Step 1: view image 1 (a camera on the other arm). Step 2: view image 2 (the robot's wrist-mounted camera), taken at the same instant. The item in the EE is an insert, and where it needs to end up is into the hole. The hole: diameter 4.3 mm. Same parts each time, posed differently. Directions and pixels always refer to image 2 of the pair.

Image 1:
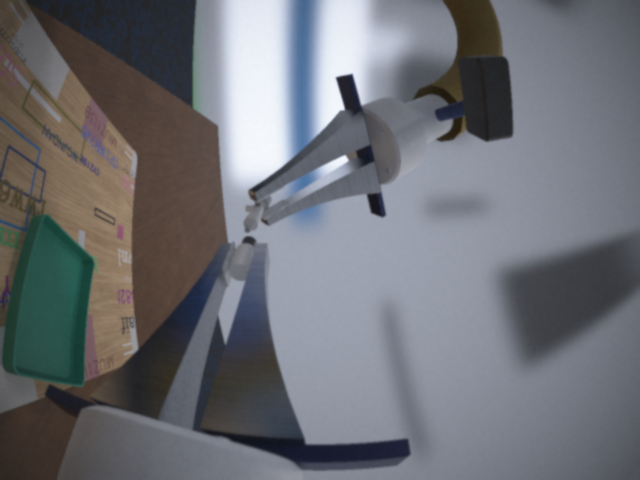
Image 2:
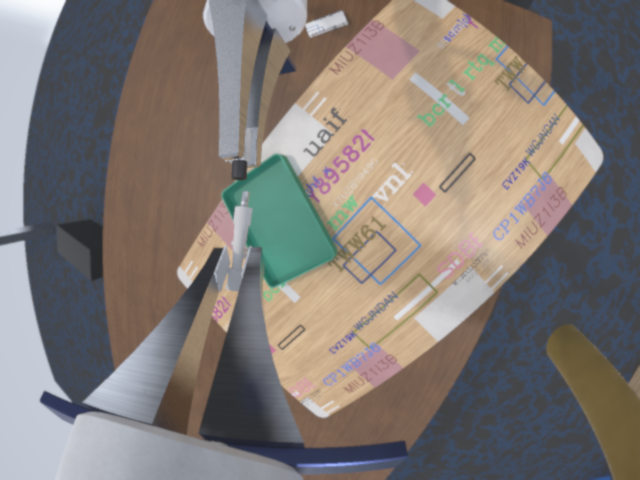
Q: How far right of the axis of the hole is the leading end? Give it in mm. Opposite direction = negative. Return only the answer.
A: 4

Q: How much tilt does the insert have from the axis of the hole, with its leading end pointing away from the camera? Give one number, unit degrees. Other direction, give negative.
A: -3

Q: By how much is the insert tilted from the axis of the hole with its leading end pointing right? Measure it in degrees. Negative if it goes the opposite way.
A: 7

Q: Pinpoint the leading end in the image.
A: [246, 191]

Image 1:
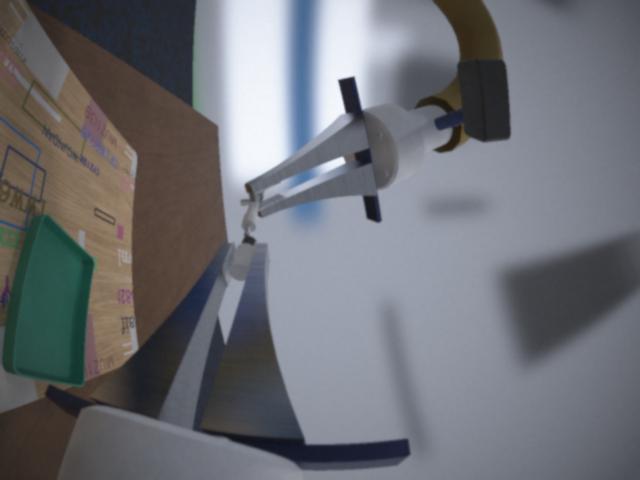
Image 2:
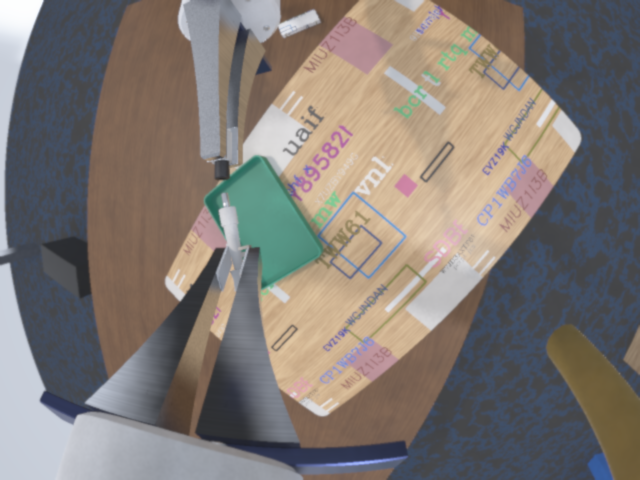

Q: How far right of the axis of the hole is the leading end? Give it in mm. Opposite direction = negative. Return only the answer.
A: 1

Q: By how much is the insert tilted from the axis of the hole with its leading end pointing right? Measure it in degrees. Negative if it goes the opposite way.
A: -7

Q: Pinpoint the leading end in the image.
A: [224, 193]

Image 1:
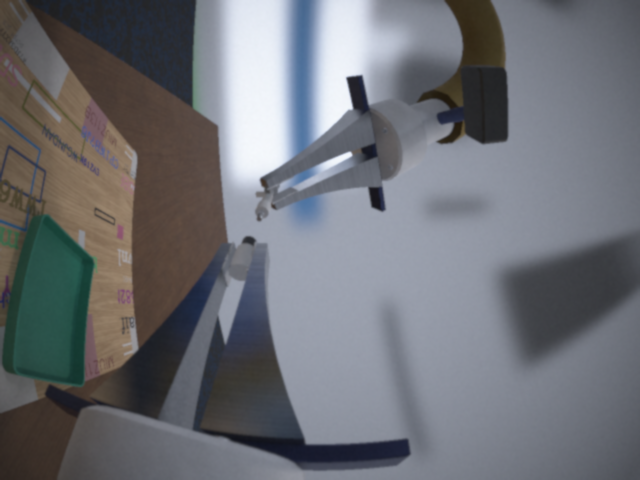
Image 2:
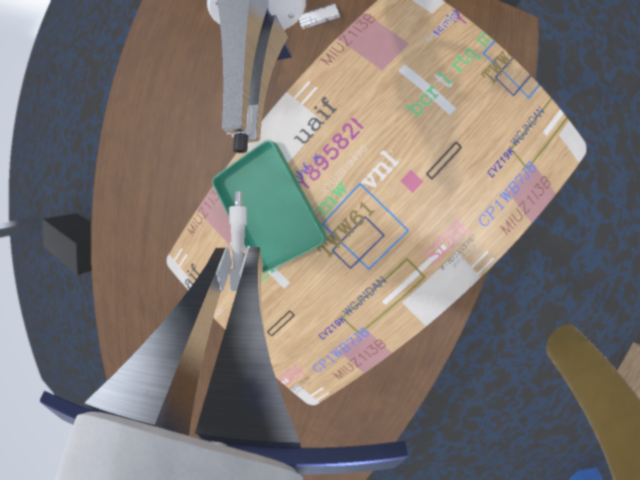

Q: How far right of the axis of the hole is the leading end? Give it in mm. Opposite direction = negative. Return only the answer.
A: 0

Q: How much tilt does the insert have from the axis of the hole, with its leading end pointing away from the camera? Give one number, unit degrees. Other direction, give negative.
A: 2

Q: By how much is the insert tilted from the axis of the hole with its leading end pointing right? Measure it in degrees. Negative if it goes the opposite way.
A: 0

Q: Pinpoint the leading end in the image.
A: [238, 192]
